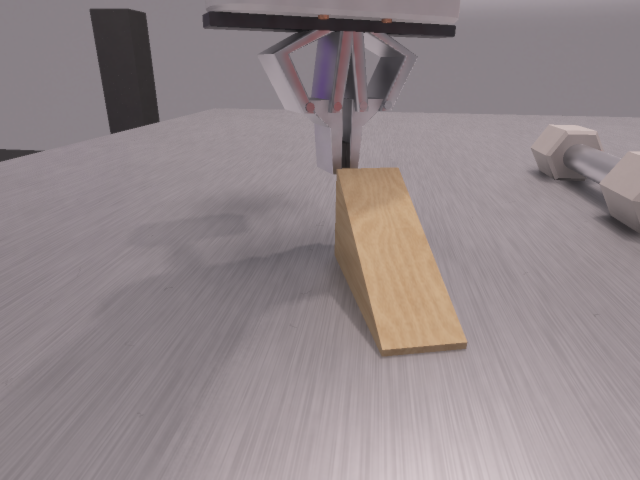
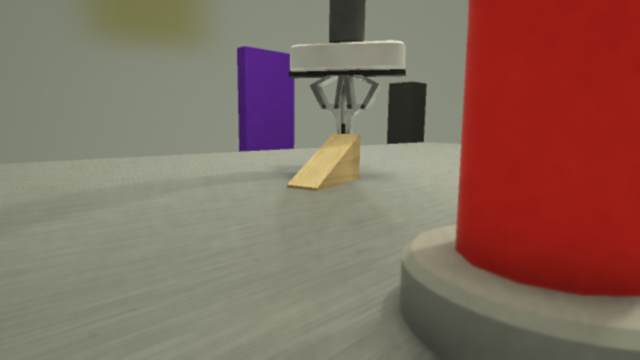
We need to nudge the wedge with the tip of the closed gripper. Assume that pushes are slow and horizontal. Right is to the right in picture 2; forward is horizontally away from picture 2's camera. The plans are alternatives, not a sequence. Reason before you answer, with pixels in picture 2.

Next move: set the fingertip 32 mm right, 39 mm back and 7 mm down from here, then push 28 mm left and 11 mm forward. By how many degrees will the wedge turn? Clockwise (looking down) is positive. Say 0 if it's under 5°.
Center of mass: [332, 165]
Path: [376, 145] to [350, 144]
Looking along the push, its line passes 30 mm right of the center of mass.
Pushing on the right turns it counterclockwise.
Answer: -18

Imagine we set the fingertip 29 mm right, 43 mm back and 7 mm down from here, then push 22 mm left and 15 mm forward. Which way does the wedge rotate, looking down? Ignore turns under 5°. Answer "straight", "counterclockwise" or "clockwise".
Center of mass: [332, 165]
Path: [374, 145] to [352, 144]
Looking along the push, its line passes 33 mm right of the center of mass.
Pushing on the right turns it counterclockwise.
Answer: counterclockwise

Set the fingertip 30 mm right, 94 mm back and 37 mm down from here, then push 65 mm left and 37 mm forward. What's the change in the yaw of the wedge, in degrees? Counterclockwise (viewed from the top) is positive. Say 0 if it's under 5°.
Center of mass: [332, 165]
Path: [381, 181] to [314, 175]
Looking along the push, its line passes 14 mm left of the center of mass.
Pushing on the left turns it clockwise.
Answer: -54
